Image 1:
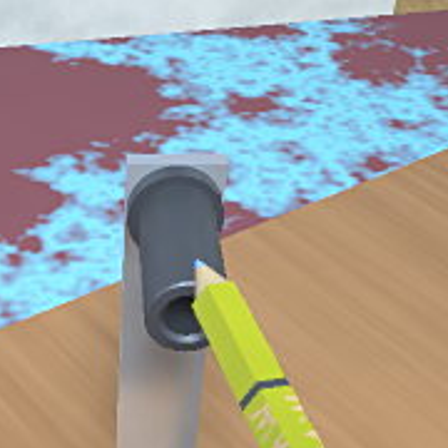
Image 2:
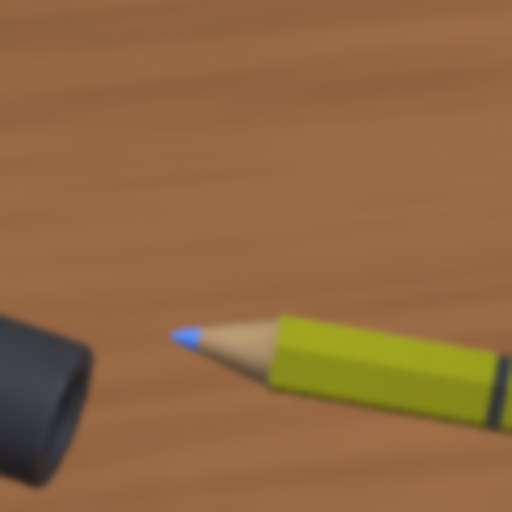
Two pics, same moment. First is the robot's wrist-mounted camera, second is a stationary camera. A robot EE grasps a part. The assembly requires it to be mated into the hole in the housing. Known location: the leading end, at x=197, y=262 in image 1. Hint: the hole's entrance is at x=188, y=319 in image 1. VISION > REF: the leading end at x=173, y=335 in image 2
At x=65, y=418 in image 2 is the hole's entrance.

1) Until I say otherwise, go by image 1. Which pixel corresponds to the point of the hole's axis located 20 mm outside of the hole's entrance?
x=197, y=390
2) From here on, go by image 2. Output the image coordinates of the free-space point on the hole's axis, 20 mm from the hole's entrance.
x=236, y=479
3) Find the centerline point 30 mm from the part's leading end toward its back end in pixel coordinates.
x=455, y=385
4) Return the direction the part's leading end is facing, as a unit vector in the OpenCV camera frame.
[-0.98, -0.19, 0.10]
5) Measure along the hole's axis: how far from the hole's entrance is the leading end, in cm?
1.12 cm
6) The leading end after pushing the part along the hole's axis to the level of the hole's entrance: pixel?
x=74, y=300
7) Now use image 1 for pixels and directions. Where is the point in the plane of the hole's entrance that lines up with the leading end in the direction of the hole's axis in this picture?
x=192, y=224
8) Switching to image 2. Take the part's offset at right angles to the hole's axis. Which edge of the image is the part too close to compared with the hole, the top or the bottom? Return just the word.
top
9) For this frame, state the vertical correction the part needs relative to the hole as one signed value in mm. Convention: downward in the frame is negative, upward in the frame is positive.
-12.1 mm
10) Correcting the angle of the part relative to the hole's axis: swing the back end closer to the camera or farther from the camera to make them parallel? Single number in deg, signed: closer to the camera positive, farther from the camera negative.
8
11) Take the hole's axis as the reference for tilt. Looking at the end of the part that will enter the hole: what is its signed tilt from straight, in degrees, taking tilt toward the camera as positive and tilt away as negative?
8°
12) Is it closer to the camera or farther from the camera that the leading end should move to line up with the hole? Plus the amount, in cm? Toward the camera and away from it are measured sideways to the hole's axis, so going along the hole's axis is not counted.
Farther, 1.69 cm
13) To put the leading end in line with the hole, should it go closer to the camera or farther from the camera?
Farther
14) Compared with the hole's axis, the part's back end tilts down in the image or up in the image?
Up
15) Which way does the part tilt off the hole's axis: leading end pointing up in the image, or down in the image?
Down
